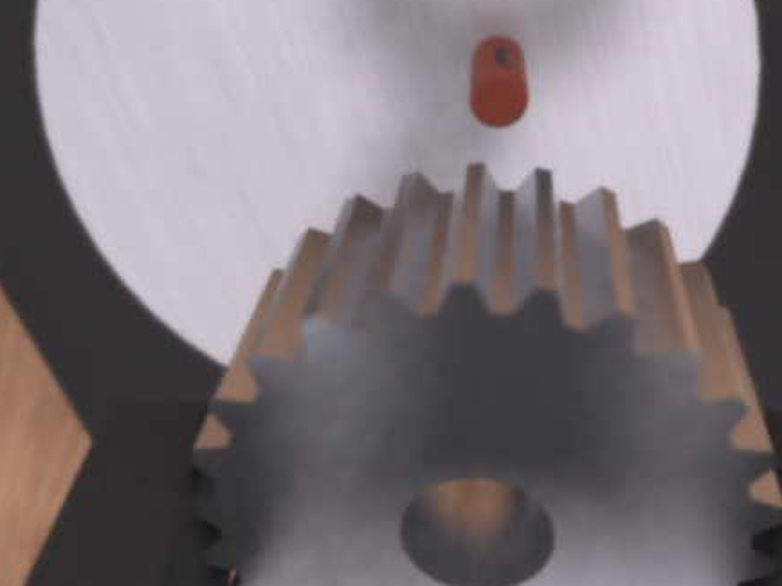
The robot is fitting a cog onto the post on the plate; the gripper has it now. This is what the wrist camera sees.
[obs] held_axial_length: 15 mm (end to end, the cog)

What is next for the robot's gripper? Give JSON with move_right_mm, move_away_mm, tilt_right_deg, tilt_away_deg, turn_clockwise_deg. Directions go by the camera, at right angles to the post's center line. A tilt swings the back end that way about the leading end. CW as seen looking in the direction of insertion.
{"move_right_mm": 1.7, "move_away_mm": 3.5, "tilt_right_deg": 2, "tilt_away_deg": -2, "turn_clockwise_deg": 0}
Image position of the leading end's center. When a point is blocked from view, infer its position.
(486, 390)
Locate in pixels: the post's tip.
(499, 101)
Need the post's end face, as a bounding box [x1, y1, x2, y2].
[475, 77, 522, 124]
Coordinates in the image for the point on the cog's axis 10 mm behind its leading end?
(480, 481)
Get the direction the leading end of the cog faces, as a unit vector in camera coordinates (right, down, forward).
[0.10, -0.55, 0.83]
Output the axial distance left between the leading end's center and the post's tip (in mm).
80.5
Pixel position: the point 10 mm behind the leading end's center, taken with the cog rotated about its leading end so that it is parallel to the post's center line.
(485, 477)
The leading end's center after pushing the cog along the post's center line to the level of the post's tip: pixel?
(487, 77)
